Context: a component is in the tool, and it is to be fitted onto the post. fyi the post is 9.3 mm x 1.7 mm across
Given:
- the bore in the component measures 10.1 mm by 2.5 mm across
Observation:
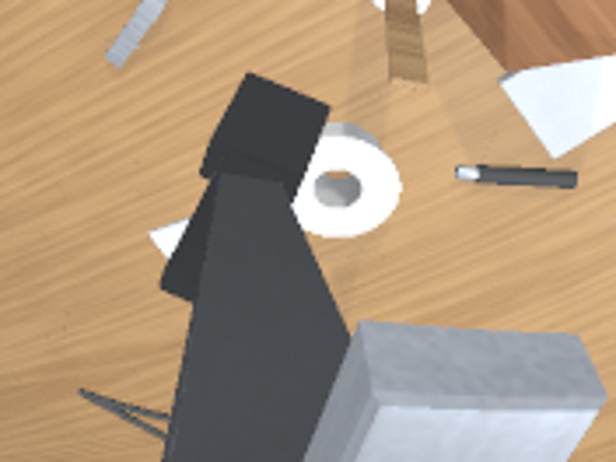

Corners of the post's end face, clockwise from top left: [392, 80], [428, 87], [427, 90], [391, 83]
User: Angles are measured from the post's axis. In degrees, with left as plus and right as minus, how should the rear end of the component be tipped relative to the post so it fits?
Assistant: -11°
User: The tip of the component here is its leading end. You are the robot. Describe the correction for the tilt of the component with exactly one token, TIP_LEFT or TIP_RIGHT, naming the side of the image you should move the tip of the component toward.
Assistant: TIP_LEFT
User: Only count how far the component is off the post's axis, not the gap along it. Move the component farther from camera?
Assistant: No
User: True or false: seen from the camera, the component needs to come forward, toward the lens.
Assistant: True
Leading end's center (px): [282, 106]
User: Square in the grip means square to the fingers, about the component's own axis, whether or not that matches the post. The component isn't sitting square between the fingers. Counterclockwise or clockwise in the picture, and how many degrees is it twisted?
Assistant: Clockwise, 8°
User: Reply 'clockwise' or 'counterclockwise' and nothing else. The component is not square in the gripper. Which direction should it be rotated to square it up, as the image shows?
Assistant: counterclockwise
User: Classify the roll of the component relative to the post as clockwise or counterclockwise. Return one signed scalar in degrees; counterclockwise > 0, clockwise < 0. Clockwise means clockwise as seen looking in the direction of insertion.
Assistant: -7
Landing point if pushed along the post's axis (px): [284, 92]
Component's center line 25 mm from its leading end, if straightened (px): [270, 172]
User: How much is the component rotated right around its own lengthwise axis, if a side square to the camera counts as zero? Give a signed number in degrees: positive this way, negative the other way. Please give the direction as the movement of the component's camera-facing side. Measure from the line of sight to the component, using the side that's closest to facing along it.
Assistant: -2
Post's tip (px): [409, 85]
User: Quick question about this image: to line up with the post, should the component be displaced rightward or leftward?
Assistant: It should be displaced rightward.
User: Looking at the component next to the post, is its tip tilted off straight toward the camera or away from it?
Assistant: Its tip is tilted off toward the camera.
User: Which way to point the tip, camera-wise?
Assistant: Away from the camera.
